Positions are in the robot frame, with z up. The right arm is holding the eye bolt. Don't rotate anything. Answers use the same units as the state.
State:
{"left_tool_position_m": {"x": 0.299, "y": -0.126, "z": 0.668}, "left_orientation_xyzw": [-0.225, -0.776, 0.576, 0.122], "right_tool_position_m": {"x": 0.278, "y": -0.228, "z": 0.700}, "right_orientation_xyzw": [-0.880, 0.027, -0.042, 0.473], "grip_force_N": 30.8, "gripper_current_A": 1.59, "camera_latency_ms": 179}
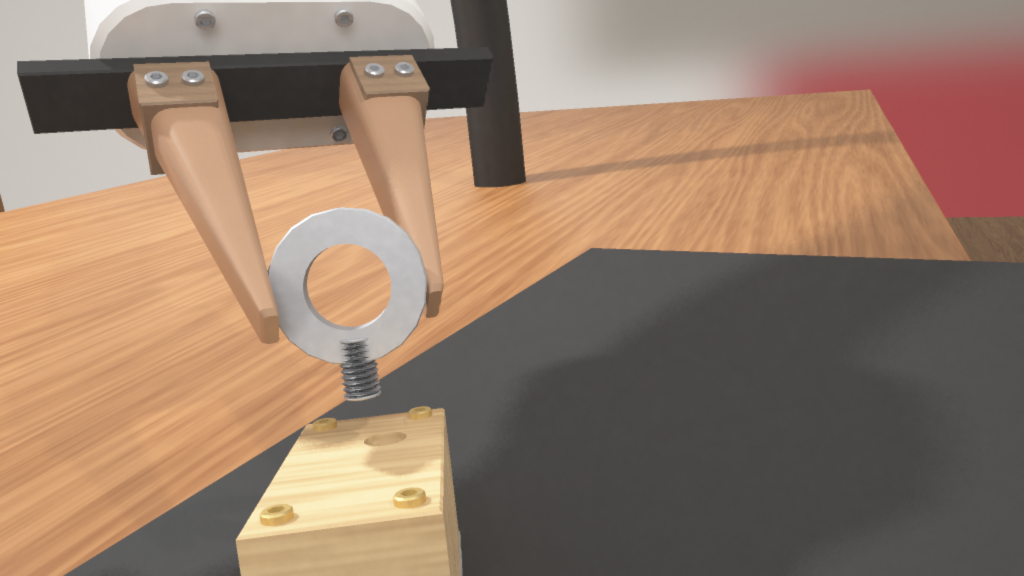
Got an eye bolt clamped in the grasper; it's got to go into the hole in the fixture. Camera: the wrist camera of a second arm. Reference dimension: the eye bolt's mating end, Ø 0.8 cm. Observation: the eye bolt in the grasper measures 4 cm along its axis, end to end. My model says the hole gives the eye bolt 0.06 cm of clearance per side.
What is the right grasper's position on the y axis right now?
-0.228
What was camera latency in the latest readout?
179 ms
